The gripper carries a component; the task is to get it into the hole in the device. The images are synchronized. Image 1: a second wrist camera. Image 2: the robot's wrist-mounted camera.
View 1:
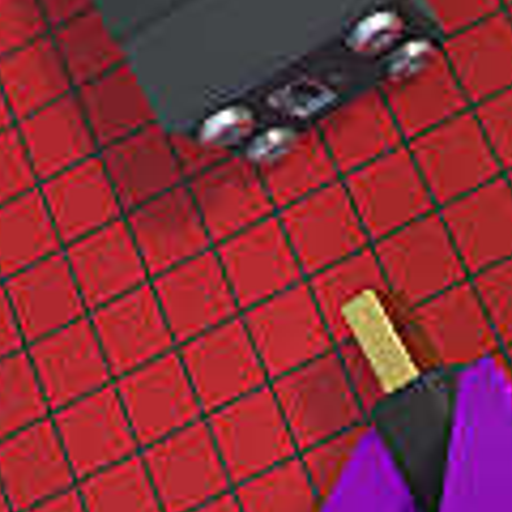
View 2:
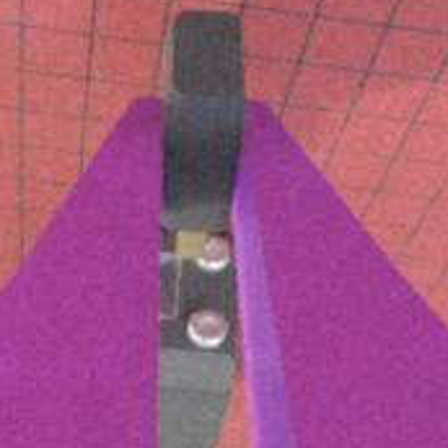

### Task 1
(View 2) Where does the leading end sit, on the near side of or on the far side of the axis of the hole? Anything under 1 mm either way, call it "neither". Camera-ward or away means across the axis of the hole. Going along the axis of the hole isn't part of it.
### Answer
Near side

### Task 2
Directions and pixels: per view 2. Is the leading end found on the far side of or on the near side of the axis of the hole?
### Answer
Near side

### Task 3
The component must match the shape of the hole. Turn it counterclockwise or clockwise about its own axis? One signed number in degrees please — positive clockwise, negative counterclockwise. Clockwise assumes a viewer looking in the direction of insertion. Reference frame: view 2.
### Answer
3
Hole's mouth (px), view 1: (303, 98)
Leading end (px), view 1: (372, 298)
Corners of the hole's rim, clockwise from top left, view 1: (269, 99), (302, 78), (336, 96), (305, 116)
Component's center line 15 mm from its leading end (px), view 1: (432, 407)
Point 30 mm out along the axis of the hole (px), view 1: (411, 298)
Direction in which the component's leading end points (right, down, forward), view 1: [-0.50, -0.81, 0.29]
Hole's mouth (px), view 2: (162, 284)
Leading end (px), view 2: (190, 226)
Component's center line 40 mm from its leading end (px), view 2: (206, 66)
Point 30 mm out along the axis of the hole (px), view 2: (172, 196)
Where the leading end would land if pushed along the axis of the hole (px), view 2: (179, 307)
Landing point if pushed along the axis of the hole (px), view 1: (270, 105)

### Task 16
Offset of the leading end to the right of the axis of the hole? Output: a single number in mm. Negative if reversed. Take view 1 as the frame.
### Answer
-4.2

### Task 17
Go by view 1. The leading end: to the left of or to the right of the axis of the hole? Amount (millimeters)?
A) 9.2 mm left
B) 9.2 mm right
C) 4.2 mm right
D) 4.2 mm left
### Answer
D
